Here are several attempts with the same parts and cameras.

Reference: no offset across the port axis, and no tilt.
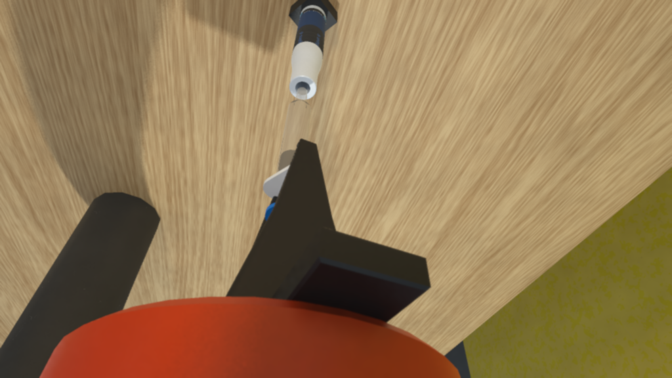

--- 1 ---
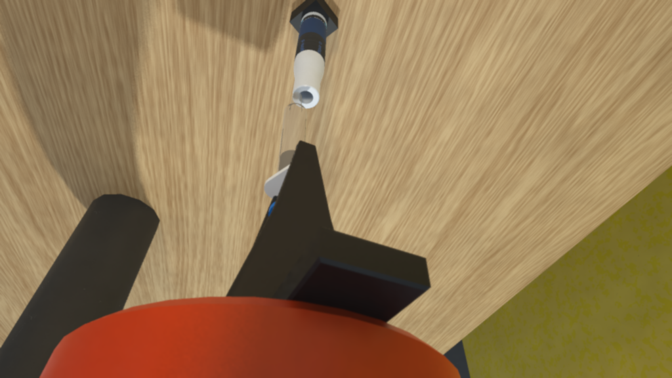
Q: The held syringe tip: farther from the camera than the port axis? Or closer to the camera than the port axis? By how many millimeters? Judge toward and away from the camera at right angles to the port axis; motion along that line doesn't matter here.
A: Closer, 0.3 mm
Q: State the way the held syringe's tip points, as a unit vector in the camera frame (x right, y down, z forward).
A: [-0.04, -0.68, 0.73]
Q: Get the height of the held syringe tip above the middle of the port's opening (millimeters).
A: 0.6 mm

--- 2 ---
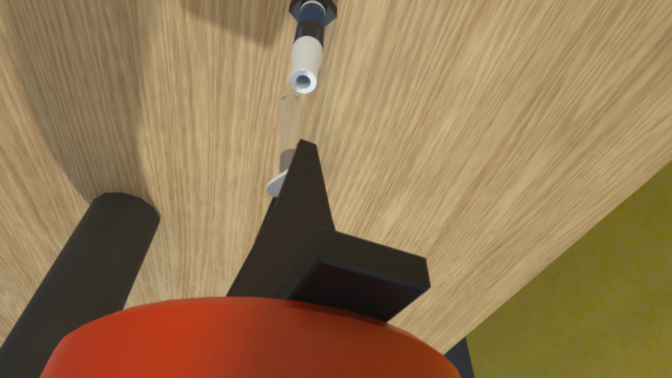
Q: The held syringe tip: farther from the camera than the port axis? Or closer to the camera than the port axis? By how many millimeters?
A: Closer, 0.8 mm
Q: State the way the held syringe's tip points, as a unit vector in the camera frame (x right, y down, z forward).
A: [-0.09, -0.75, 0.65]
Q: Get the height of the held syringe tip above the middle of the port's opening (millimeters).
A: 6.2 mm

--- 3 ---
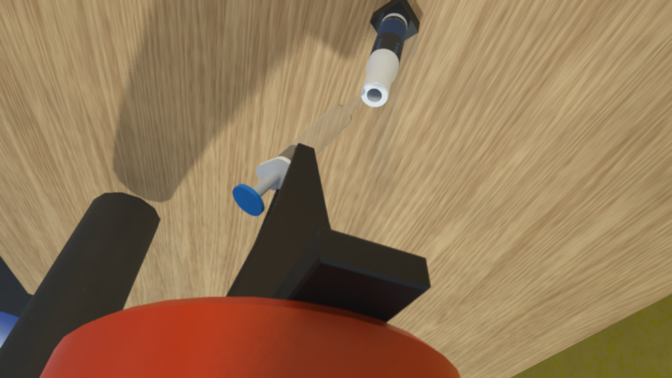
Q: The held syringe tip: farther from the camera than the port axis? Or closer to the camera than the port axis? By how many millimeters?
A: Farther, 2.1 mm
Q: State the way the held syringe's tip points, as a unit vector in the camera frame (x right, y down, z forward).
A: [0.51, -0.58, 0.63]
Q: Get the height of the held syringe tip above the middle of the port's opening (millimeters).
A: 4.7 mm

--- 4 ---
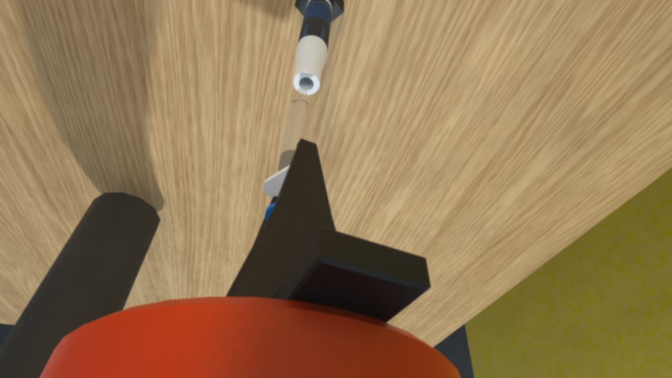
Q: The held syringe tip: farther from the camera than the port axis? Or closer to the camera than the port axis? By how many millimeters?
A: Farther, 0.4 mm
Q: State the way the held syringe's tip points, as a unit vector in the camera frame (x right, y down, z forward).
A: [0.02, -0.72, 0.70]
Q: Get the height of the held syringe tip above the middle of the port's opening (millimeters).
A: 5.8 mm

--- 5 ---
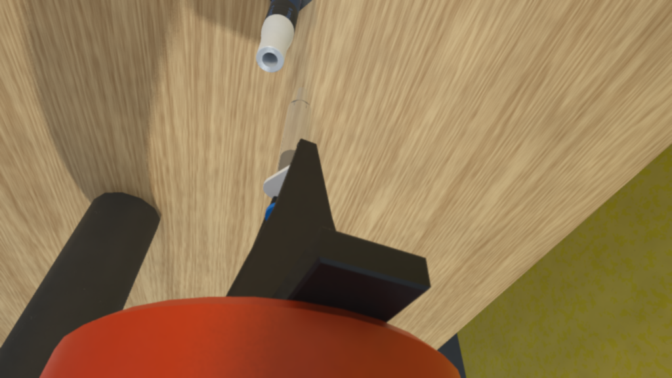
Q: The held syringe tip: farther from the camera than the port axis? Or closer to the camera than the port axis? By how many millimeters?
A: Farther, 7.2 mm
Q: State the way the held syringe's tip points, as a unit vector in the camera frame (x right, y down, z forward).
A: [0.02, -0.72, 0.70]
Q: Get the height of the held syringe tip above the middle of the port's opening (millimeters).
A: 6.6 mm

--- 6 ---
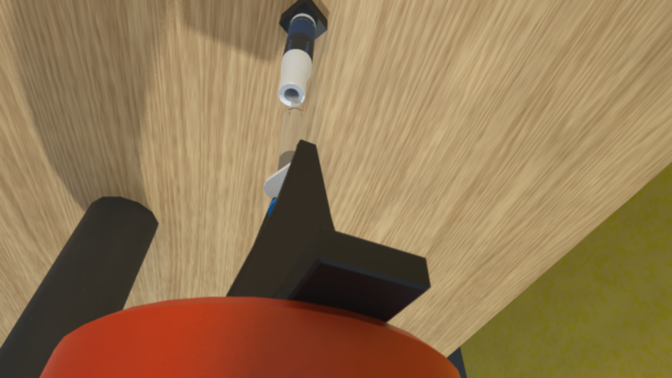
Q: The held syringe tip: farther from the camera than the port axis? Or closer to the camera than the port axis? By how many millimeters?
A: Farther, 2.2 mm
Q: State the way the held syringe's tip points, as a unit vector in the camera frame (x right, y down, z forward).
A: [-0.04, -0.64, 0.76]
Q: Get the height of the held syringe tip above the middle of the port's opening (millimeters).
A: 1.6 mm
